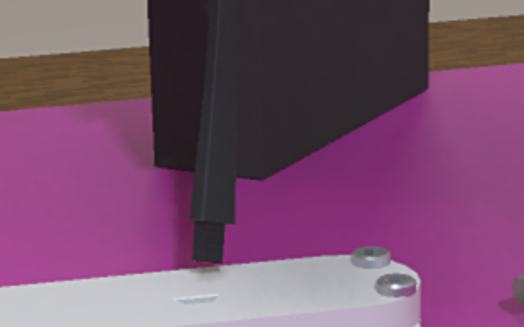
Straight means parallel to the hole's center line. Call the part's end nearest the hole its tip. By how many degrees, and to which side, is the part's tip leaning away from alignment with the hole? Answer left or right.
5.8 degrees, left
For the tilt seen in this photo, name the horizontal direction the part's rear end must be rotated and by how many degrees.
Left, 5.8°
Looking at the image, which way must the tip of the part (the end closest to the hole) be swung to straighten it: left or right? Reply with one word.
right
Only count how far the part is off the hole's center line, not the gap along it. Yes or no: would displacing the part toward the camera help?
Yes
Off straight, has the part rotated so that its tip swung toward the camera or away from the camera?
Toward the camera
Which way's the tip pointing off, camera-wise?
Toward the camera.
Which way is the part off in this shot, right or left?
It's off to the right.
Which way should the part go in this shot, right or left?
It should go left.
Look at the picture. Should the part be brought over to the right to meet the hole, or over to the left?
left
